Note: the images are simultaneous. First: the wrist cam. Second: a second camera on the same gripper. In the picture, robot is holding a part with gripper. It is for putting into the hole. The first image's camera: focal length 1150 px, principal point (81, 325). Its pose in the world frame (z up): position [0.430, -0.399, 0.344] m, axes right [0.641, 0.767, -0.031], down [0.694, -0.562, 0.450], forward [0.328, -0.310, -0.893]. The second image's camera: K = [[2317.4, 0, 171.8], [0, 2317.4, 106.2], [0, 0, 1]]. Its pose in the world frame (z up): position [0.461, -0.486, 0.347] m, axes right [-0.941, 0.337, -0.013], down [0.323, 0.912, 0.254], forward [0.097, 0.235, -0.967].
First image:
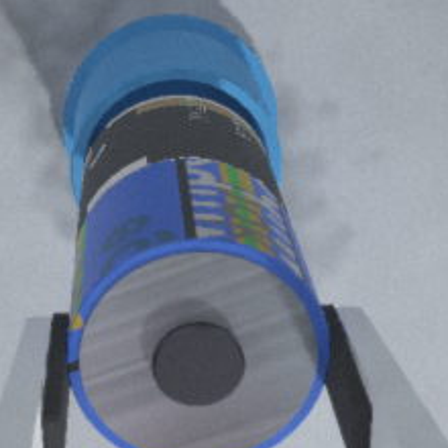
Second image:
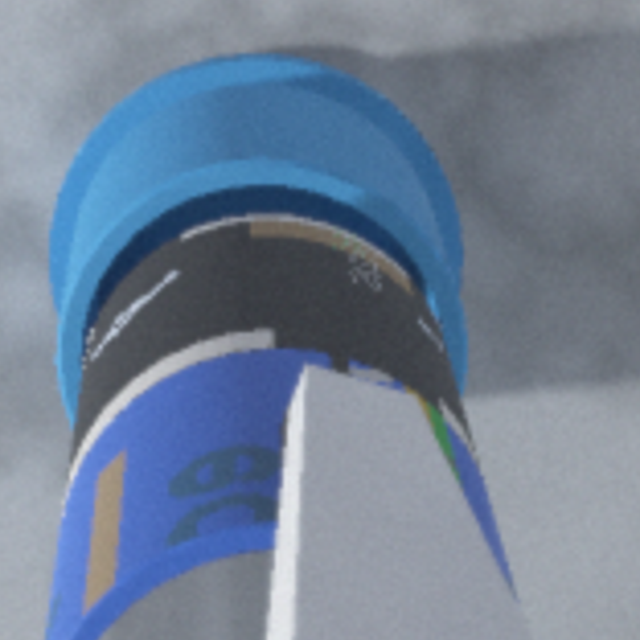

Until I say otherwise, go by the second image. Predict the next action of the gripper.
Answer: It's lined up and straight, so push it straight in.
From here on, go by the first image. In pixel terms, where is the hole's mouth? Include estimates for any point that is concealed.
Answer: (175, 171)
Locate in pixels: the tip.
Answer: (176, 187)
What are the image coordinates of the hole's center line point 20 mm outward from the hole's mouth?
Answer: (182, 223)
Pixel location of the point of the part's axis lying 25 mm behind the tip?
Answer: (185, 260)
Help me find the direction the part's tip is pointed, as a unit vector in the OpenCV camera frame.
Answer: [0.03, -0.45, 0.89]
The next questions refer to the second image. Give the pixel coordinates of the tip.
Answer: (266, 389)
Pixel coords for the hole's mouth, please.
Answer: (262, 358)
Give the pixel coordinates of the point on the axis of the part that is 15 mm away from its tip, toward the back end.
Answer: (272, 476)
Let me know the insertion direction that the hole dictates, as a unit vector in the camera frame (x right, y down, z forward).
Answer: [0.01, -0.25, 0.97]
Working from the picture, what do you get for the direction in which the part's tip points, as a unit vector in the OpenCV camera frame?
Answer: [0.01, -0.25, 0.97]
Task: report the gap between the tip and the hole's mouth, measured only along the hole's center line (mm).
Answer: 6.7
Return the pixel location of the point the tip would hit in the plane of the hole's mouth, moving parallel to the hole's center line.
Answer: (263, 355)
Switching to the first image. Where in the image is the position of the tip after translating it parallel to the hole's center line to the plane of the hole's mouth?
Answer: (174, 171)
